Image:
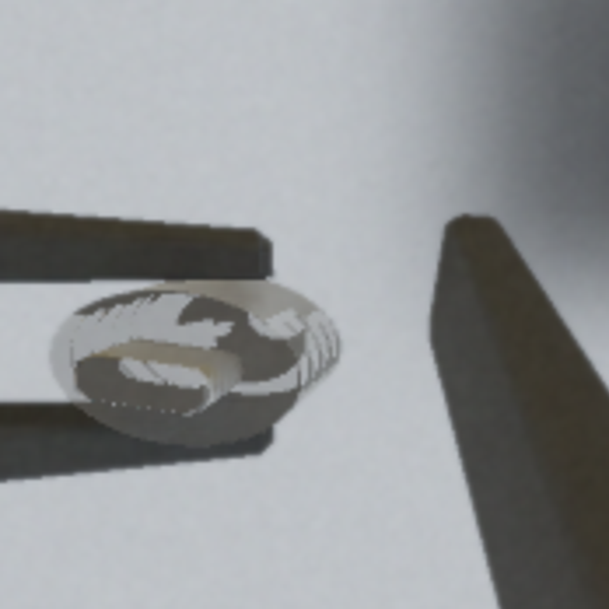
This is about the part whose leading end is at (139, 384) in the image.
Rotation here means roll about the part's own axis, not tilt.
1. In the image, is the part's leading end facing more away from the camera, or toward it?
Toward

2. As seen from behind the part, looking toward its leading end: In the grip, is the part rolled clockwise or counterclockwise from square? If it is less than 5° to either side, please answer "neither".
Counterclockwise

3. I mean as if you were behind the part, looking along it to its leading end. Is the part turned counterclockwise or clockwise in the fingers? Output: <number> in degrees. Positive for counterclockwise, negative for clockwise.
7

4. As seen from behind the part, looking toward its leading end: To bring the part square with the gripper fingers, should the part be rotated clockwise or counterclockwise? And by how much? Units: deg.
7° clockwise
